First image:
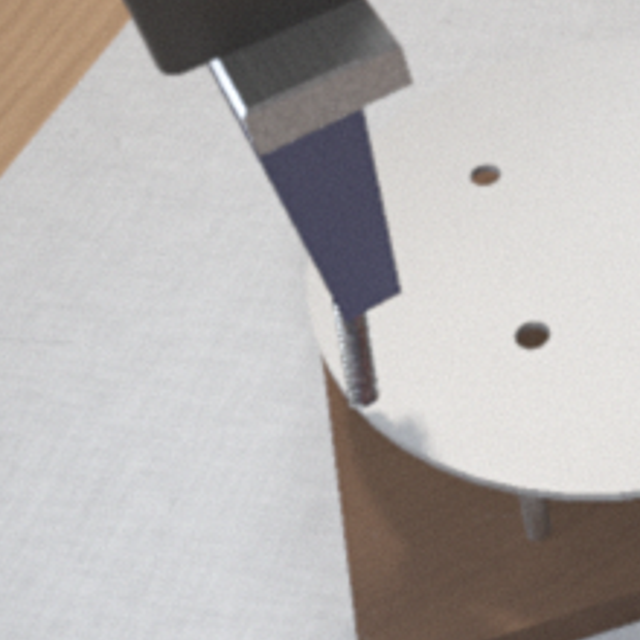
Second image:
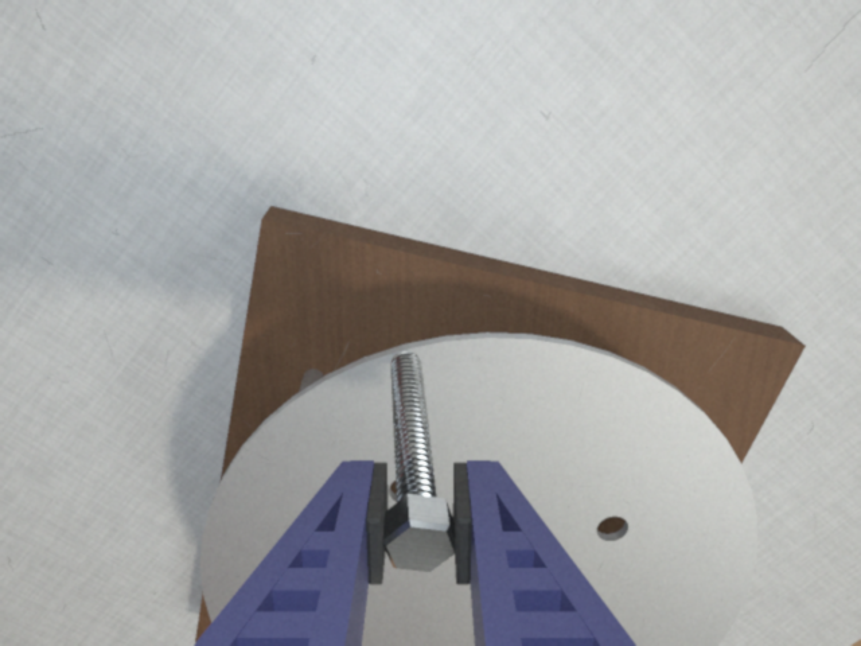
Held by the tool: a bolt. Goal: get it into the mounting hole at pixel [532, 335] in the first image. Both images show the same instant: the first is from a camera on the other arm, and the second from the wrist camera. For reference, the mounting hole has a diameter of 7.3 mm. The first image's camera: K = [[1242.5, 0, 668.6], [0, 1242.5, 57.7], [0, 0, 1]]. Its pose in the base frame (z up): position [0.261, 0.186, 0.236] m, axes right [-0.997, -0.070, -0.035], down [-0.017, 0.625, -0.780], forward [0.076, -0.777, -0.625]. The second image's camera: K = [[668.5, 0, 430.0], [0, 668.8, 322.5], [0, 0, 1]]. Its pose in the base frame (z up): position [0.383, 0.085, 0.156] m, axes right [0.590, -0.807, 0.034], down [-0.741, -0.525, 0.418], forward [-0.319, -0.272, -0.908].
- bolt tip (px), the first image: [363, 397]
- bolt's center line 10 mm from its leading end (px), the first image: [358, 359]
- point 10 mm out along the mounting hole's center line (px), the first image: [527, 302]
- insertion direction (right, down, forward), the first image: [0.03, 0.78, 0.62]
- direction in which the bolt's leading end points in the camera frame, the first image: [-0.03, 0.83, 0.55]
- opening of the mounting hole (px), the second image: [405, 490]
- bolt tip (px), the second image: [406, 363]
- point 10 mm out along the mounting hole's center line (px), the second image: [405, 522]
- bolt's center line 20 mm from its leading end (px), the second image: [411, 431]
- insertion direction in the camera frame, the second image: [-0.03, -0.42, 0.91]
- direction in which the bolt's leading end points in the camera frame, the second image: [-0.08, -0.51, 0.86]
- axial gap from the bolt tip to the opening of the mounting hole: 5.2 mm
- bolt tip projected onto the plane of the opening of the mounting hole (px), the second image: [406, 350]
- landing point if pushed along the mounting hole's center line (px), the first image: [369, 414]

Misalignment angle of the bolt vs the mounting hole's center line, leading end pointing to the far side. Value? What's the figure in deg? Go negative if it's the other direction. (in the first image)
-4

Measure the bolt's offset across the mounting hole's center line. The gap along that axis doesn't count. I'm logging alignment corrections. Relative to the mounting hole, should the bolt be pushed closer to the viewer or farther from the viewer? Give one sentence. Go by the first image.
It should be pushed farther from the viewer.

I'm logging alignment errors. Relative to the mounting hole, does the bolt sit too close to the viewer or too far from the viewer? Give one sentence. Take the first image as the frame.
It sits too close to the viewer.

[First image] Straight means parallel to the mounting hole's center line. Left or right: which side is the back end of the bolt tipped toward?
Right

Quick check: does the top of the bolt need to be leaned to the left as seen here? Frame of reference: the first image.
Yes.

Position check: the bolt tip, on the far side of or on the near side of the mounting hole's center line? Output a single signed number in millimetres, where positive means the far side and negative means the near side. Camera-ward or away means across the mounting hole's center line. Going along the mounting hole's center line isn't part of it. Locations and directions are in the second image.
-34.3

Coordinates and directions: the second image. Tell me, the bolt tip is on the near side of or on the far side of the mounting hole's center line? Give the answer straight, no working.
near side
